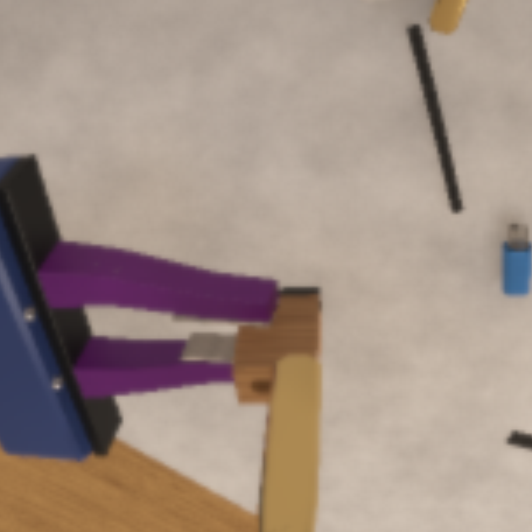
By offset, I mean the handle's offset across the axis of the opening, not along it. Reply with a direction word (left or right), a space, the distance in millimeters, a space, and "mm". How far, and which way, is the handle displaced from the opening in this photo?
right 5.9 mm
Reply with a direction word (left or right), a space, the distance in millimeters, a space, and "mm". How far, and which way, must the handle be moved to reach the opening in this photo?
left 5.9 mm
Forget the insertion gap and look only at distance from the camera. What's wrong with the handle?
Too close to the camera.
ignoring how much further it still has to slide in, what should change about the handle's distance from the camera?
make it farther
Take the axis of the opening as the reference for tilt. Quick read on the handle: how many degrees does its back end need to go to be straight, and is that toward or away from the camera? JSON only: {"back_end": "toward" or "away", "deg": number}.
{"back_end": "away", "deg": 5}
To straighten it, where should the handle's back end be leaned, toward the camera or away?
It should be leaned away from the camera.
